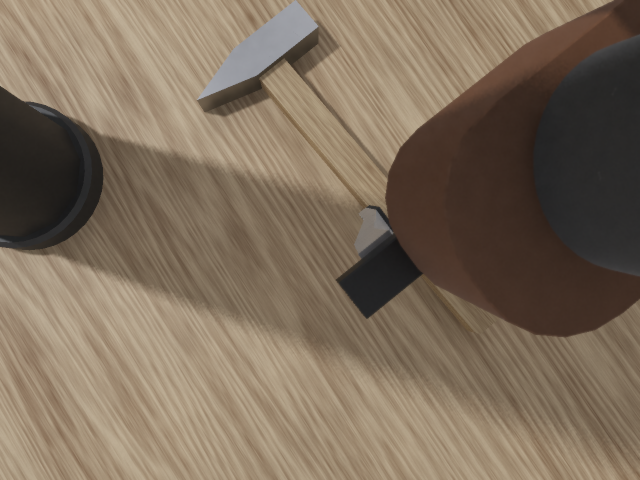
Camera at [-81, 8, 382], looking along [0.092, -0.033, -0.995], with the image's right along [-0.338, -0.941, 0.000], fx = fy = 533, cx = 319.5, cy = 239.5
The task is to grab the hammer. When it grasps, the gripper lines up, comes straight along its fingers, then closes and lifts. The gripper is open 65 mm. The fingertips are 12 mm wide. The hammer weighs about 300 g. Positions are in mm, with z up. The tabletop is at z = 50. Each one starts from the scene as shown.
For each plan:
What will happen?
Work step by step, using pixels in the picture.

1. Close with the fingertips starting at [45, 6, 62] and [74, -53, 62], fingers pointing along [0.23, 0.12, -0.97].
Open fingertips: [255, 97] and [327, 25]
Their height above the table: 12 mm
Way in: clear.
The fingers overlap it by 9 mm from their tips.
Width at the pads: 48 mm
Once gripped, the pads press on it about 5° from head-on.
Weight: about 300 g
Center of mass: [280, 74]
The pads can hold that.
Answer: It's held firmly, and lifts cleanly.

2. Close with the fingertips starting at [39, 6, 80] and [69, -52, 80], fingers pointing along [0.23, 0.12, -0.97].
Open fingertips: [254, 96] and [329, 18]
Their height above the table: 30 mm
Way in: clear.
Between the pads: nothing. They close 9 mm short of it.
Answer: The fingers miss it, and close on air.

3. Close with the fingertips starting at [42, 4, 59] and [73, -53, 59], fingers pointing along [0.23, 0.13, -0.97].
Open fingertips: [259, 103] and [328, 28]
Their height above the table: 9 mm
Way in: clear.
The fingers overlap it by 12 mm from their tips.
Width at the pads: 49 mm
Once gripped, the pads press on it about 10° from head-on.
Weight: about 300 g
Center of mass: [280, 74]
The pads can hold that.
Answer: It's held firmly, and lifts cleanly.
